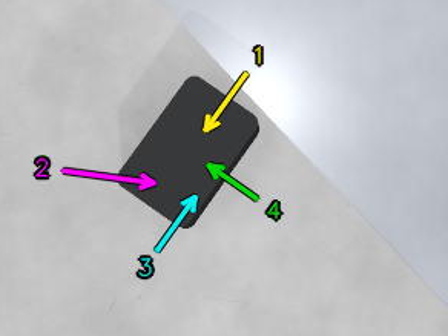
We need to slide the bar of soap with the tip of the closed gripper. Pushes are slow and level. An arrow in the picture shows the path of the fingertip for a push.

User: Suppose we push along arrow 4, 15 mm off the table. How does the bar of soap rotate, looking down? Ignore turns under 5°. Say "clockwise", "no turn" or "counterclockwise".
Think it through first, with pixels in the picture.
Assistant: The push goes from [256, 198] to [209, 165].
In the picture, it goes mostly left.
The center of mass is at [190, 153].
The push's line passes through the center of mass.
Pushing left, through the center of mass, slides it with almost no turn.
Answer: no turn
